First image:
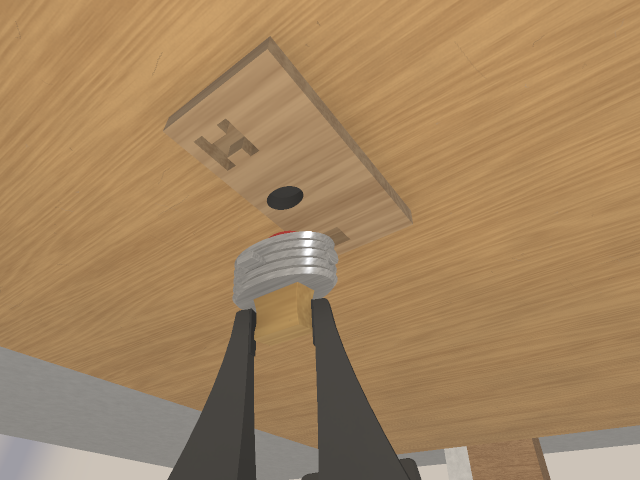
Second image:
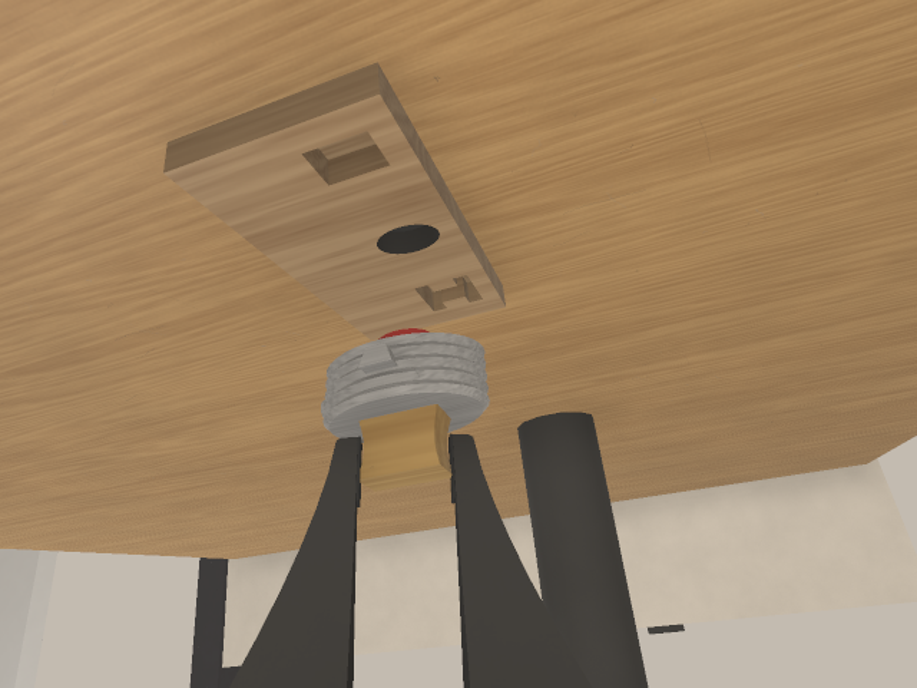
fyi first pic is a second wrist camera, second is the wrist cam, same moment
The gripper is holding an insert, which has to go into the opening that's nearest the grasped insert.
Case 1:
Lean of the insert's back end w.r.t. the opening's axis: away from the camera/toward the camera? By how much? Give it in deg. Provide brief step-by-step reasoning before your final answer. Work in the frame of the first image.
If it were straight, the insert would be seen about 51° from end-on
It's seen about 58° from end-on
Its back end leans 58 - 51 = 7° away from the camera, so its tip points toward the camera
=> Away, 7°
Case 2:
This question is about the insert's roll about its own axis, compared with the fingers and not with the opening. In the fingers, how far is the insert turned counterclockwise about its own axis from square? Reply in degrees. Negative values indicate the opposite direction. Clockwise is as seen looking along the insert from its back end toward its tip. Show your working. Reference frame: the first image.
Across its tip, its midline runs from (268, 247) to (298, 232)
Square in the fingers, that would run from (263, 243) to (302, 236)
So it's rolled about 24° counterclockwise
=> +24
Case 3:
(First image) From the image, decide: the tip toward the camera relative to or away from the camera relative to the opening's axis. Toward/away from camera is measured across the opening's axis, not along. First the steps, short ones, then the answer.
The first image: tip at (282, 240), opening at (284, 198)
The second image: tip at (404, 340), opening at (408, 239)
Let g be the gap along the axis, d the offset away from the first image's camera, and s the offset to the right in the first image
s ≈ 0.8 mm
In the first image it looks 15.1 mm out along the axis: 0.71 g + 0.7 d = 15.1
In the second image it looks 24.7 mm out along the axis: 0.82 g - 0.52 d - 0.23 s = 24.7
Solving: g = 26.8 mm, d = -5.6 mm
=> Toward
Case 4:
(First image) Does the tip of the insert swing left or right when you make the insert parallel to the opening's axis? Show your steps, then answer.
Tip at (282, 240)
30 mm back along its center line: (283, 318)
If it were straight, that would be at (275, 313)
The difference has a component of 9.1 px right
At about 3.13 px/mm, that's 9.1 / 3.13 = 2.9 mm
Its back end leans asin(2.9 / 30) = 6° that way, so its tip points left
=> Right
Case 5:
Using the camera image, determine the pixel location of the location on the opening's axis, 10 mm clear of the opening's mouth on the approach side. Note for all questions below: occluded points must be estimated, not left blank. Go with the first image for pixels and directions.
(283, 216)
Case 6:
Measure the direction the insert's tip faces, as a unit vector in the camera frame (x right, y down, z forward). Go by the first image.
[-0.06, -0.84, 0.53]
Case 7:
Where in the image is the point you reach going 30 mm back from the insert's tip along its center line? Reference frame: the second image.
(405, 453)
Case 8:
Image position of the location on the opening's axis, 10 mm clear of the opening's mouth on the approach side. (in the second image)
(410, 272)
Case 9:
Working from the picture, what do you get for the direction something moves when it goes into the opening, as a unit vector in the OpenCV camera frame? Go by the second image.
[-0.10, -0.91, 0.41]
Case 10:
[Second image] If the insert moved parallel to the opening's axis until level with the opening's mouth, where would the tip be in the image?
(397, 251)
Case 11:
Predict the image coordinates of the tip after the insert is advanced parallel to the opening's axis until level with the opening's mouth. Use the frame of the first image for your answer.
(287, 188)
